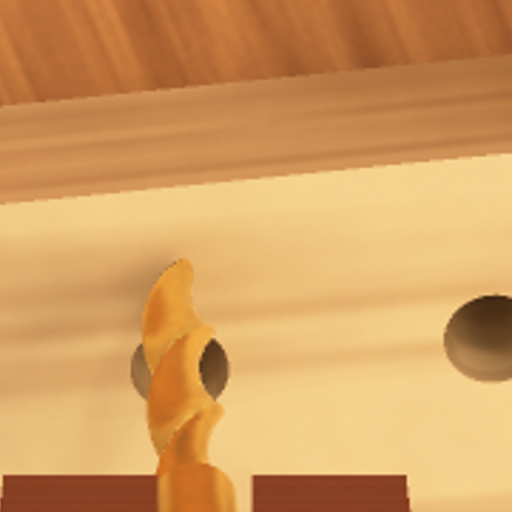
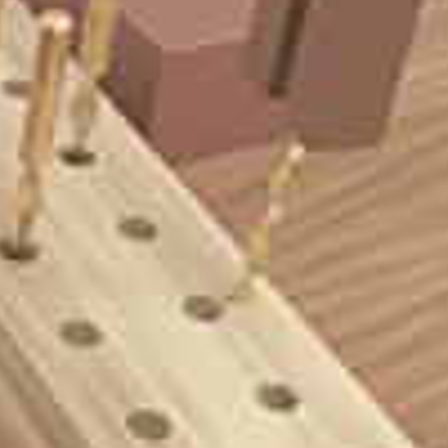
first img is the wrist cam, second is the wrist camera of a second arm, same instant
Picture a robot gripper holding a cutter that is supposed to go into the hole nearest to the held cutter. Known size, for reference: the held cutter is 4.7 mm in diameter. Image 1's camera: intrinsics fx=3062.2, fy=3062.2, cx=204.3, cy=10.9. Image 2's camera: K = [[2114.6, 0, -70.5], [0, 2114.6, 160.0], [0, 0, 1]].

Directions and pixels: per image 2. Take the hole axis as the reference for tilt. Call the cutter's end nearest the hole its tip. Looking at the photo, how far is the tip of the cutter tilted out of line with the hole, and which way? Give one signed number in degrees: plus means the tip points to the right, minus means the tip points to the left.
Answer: -6°
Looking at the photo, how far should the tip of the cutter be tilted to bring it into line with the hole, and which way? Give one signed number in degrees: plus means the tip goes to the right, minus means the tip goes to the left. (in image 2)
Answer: 6°
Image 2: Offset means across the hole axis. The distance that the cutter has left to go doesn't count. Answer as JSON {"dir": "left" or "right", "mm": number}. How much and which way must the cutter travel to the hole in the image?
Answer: {"dir": "left", "mm": 5.0}
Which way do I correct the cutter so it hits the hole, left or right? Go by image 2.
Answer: left
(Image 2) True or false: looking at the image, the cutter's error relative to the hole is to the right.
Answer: True
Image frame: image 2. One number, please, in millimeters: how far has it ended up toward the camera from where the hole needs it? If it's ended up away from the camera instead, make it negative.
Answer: -3.6 mm
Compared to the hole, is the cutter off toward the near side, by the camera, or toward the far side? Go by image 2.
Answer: Toward the far side, 3.6 mm.
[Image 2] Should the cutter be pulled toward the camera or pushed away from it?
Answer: pulled
